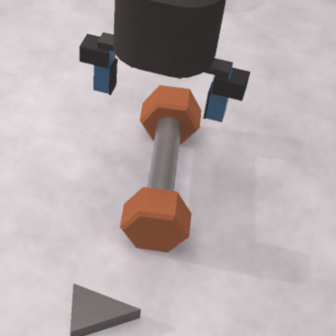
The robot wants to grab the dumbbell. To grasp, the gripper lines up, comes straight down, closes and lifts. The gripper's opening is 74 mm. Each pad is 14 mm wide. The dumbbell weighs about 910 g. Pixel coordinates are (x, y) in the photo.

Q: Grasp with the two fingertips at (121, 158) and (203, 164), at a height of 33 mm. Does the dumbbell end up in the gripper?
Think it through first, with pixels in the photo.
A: Way in: clear.
The fingers overlap it by 5 mm from their tips.
They meet a corner or a slope.
That's too steep for friction to hold.
Answer: No.
